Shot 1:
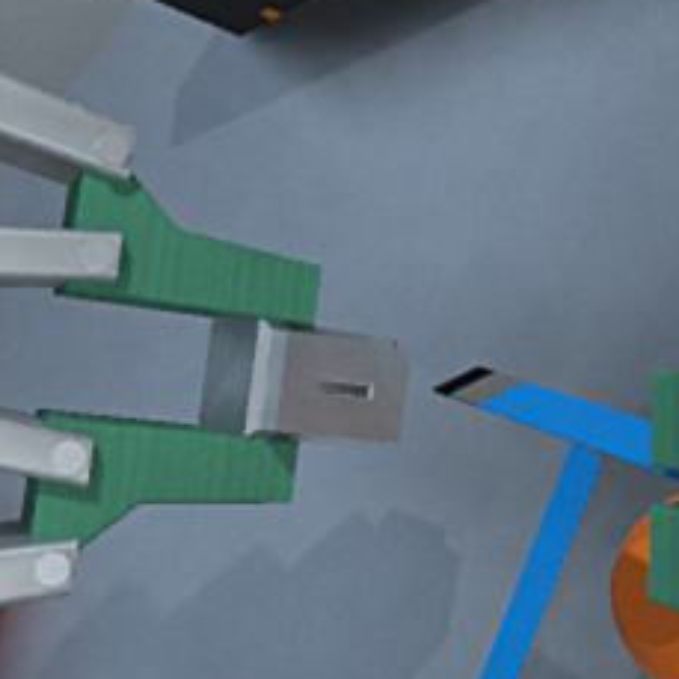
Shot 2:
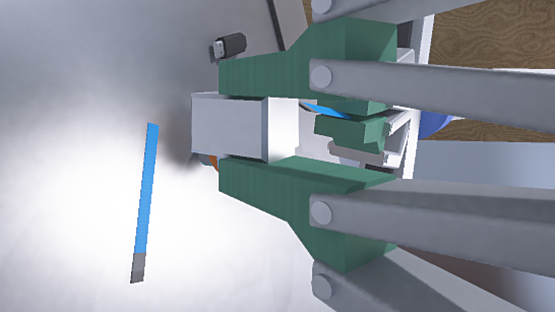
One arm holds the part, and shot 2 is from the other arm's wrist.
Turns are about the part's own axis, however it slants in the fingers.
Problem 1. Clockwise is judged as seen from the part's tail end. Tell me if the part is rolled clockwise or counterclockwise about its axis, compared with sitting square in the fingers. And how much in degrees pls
23° counterclockwise
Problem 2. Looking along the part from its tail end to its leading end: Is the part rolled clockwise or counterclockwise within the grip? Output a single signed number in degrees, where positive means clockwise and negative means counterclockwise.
-23
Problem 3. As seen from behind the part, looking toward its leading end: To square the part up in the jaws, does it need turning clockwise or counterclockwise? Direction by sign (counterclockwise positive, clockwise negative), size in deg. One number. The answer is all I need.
-23
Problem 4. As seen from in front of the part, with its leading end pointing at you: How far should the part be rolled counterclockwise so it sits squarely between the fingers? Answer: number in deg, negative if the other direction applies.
23
